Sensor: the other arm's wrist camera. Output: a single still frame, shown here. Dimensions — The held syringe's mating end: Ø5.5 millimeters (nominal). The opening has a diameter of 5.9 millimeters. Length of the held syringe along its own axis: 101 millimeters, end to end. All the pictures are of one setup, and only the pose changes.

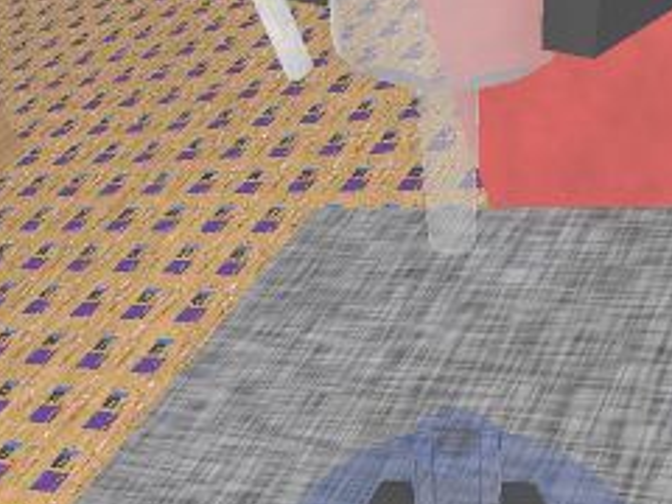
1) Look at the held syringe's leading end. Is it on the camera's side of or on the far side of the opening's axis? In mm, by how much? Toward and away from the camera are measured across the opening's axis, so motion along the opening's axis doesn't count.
0.0 mm
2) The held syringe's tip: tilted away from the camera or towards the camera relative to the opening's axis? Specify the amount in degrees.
0°
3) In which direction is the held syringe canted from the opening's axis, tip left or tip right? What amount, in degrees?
0°
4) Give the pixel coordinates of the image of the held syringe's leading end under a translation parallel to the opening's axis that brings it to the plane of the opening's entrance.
[456, 438]
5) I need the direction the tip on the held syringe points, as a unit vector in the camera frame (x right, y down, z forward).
[-0.02, 0.73, 0.68]

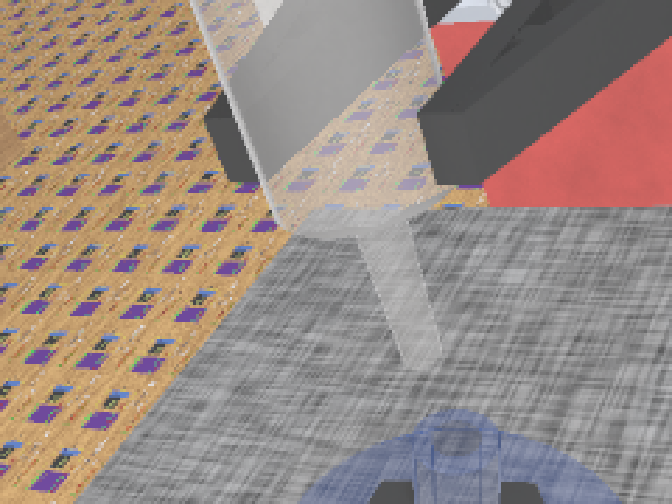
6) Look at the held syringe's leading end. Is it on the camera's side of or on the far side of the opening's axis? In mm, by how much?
far side, 1.5 mm
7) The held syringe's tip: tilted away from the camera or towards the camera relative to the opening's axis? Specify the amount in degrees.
towards, 6°
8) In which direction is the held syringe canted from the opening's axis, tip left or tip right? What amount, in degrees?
right, 12°
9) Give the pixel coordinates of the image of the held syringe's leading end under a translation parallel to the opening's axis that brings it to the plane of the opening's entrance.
[426, 429]
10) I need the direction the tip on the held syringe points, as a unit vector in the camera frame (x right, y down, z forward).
[0.20, 0.77, 0.61]

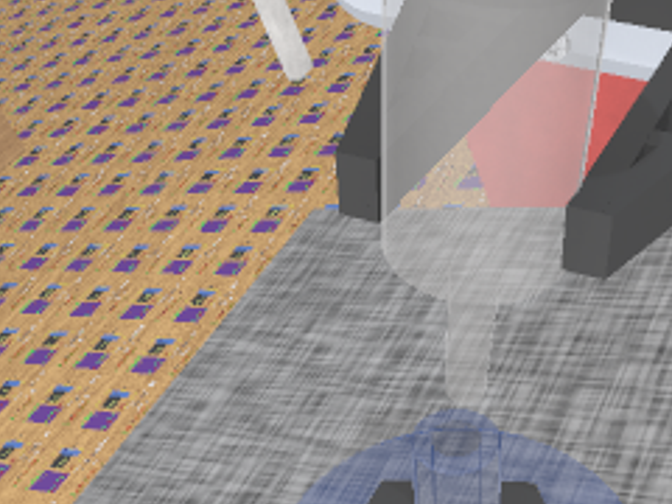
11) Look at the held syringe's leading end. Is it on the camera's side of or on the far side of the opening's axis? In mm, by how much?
far side, 3.0 mm
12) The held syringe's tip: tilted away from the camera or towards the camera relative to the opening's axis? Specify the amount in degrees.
away, 2°
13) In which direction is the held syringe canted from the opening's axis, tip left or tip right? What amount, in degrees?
left, 4°
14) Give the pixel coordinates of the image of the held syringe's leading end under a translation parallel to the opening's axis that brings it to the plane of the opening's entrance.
[465, 419]
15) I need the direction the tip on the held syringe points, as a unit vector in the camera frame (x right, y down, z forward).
[-0.08, 0.71, 0.70]

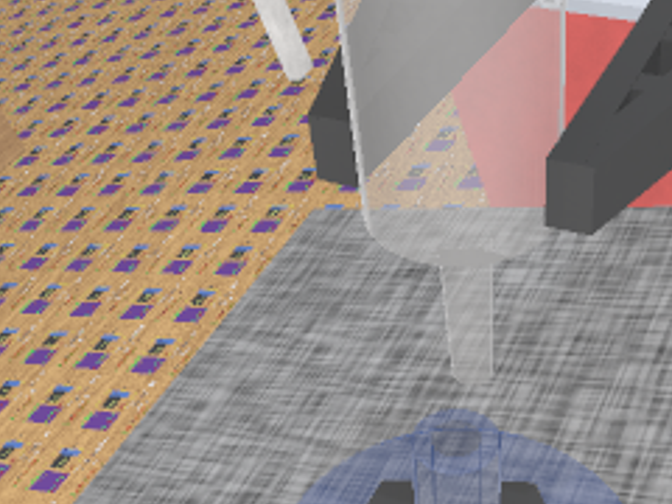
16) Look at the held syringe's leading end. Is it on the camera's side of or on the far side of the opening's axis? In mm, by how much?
far side, 0.2 mm
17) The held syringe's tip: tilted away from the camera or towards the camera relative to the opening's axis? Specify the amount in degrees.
towards, 1°
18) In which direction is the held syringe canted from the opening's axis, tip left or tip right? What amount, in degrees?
right, 2°
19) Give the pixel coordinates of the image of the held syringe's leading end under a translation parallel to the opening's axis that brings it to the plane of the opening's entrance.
[472, 436]
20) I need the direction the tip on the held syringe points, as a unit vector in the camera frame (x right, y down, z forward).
[0.02, 0.74, 0.67]

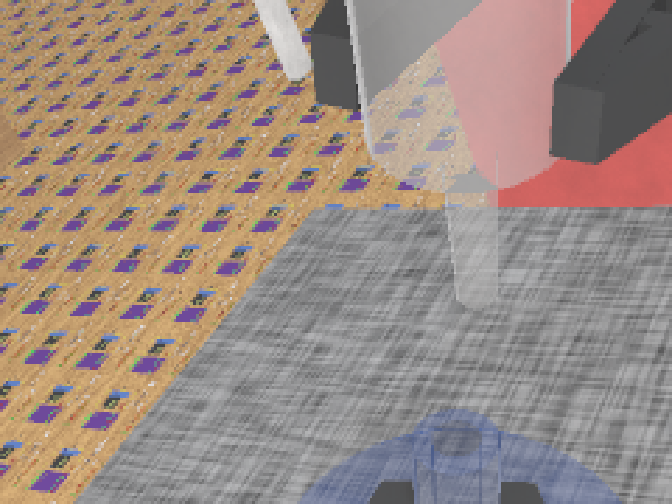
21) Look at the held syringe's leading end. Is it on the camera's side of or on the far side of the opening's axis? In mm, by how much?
far side, 5.5 mm
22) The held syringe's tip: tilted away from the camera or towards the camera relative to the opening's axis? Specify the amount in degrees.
away, 5°
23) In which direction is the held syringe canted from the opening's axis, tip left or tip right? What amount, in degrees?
right, 2°
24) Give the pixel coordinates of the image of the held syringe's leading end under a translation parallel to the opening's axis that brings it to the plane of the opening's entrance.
[477, 404]
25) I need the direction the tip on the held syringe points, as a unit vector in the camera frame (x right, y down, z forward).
[0.02, 0.67, 0.74]

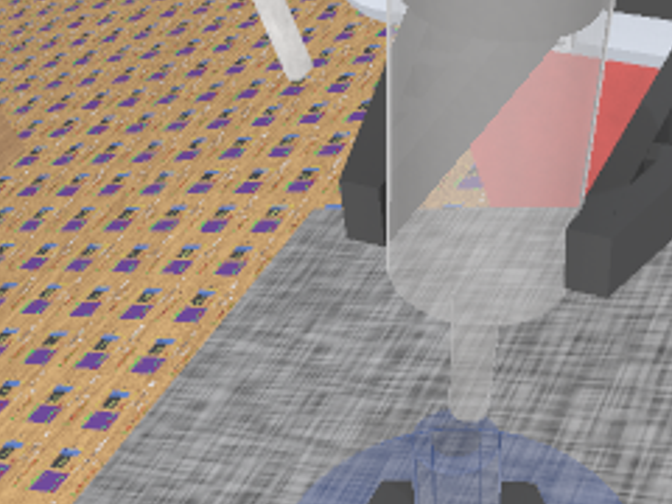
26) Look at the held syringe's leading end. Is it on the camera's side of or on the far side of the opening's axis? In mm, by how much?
far side, 3.1 mm
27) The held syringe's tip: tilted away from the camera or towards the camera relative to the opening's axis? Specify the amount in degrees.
away, 1°
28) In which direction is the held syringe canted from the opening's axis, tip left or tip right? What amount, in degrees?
left, 3°
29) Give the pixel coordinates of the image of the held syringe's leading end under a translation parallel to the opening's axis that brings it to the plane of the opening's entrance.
[468, 418]
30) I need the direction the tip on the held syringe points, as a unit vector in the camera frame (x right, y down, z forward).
[-0.08, 0.71, 0.70]

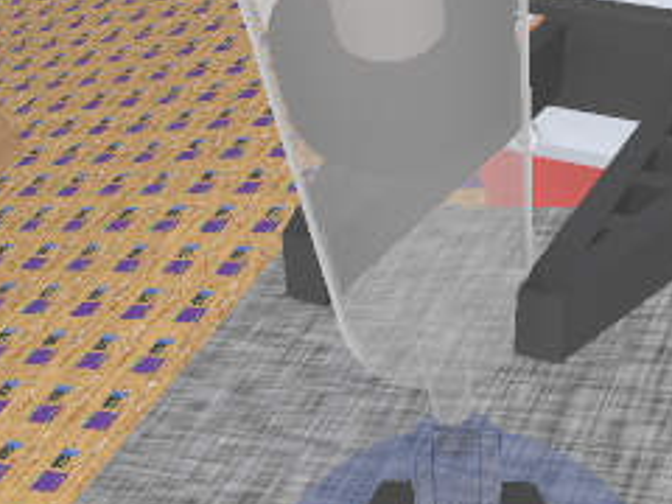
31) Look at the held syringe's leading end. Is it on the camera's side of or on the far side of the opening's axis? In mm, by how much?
far side, 1.7 mm
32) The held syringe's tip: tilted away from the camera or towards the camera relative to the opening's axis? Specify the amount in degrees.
away, 17°
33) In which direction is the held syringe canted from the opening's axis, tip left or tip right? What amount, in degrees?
right, 4°
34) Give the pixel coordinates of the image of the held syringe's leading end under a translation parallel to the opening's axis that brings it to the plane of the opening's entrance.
[453, 428]
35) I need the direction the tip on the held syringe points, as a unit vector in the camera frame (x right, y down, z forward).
[0.03, 0.50, 0.87]
